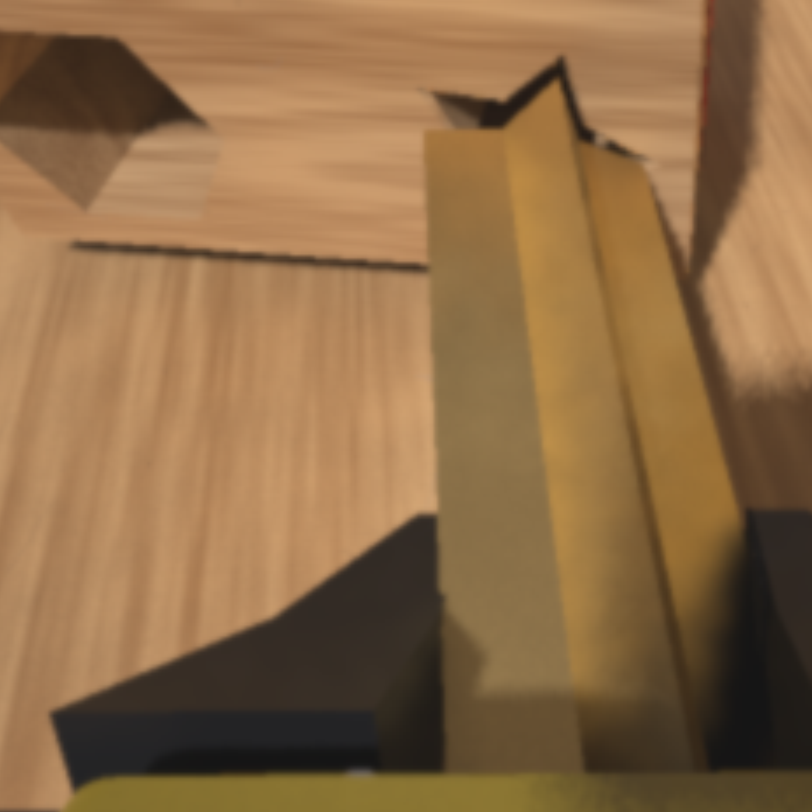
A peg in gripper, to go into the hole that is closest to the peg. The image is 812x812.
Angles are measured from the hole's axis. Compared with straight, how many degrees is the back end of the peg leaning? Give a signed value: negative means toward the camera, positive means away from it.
-4.6°

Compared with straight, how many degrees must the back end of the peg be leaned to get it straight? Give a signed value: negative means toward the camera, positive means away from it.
+4.6°

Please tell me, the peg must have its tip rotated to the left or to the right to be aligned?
To the right.
